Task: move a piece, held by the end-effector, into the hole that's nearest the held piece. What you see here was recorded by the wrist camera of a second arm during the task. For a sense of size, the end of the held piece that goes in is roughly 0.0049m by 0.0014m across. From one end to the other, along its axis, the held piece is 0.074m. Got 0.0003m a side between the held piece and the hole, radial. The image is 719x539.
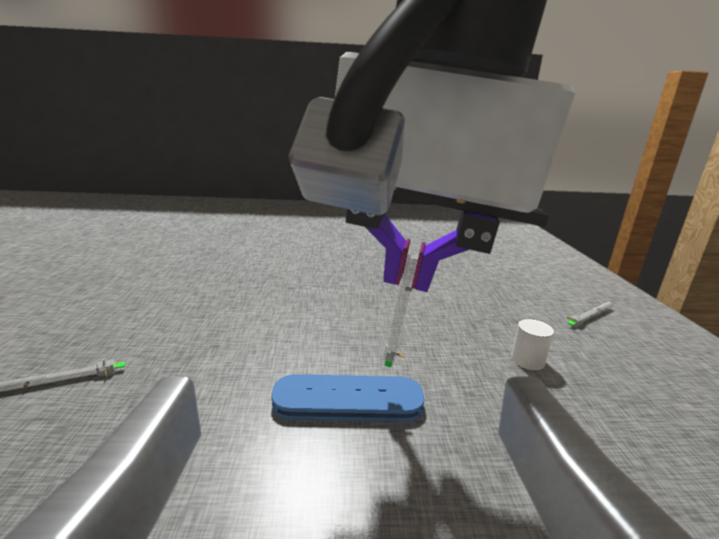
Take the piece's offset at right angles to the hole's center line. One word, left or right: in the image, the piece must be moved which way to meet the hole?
left
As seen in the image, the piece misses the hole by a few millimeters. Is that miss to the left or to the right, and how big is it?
To the right, 2.2 mm
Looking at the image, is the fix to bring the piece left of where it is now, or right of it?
The fix is to bring it left.
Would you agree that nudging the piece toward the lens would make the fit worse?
No
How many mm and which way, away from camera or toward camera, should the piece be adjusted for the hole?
1.5 mm toward the camera.
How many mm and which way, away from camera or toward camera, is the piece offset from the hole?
1.5 mm away from the camera.
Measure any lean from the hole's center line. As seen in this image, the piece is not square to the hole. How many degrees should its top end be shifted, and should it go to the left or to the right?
6 degrees, to the left
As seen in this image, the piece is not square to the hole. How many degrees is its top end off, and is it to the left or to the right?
6 degrees, to the right
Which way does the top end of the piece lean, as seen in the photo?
Right
